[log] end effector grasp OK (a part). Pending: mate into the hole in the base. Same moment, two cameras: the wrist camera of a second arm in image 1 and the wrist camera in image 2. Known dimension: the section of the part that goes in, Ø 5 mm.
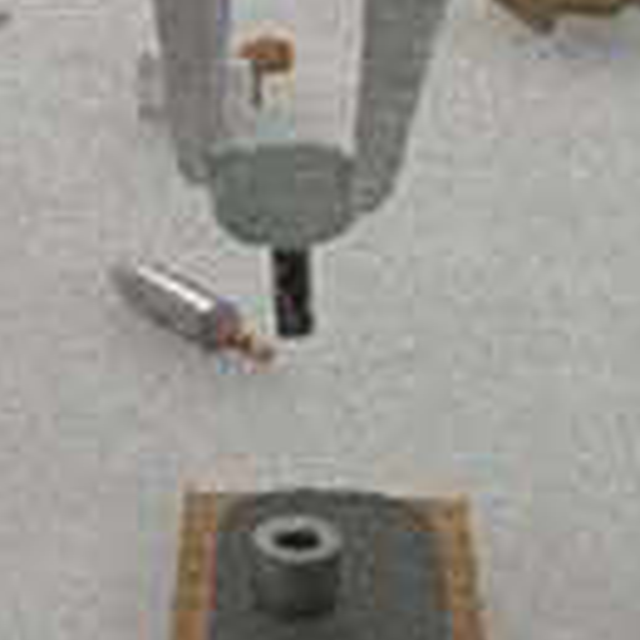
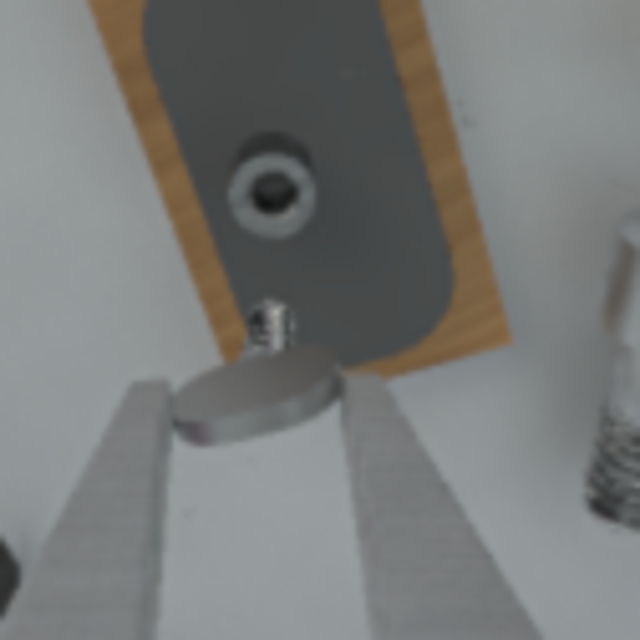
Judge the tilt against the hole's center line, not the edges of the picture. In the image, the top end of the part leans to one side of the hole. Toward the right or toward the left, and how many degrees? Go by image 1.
Toward the left, 5°
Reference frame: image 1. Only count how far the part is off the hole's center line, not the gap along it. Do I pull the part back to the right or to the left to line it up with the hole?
right
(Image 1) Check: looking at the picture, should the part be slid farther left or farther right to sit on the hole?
Farther right
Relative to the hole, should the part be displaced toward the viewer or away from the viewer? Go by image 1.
Away from the viewer
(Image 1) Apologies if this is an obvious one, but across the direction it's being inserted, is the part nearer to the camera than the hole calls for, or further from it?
nearer
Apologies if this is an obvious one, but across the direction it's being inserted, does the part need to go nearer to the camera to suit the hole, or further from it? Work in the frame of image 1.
further
